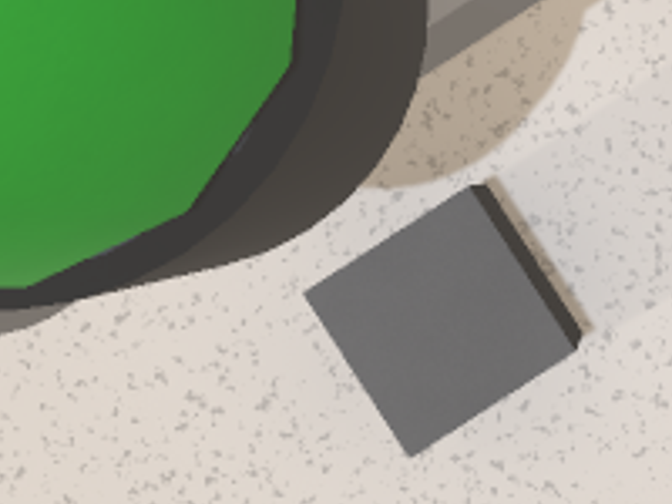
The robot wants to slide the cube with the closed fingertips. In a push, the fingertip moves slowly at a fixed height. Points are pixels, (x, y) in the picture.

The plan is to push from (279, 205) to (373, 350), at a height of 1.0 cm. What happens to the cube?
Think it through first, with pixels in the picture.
In the picture, it goes mostly down.
The center of mass is at (450, 314). Projected to the push's height, it's at (454, 310).
The push's line passes left of the center of mass.
Pushing down, left of the center of mass, turns it counterclockwise.
Answer: It slides, and turns counterclockwise by about 40° (seen from above).
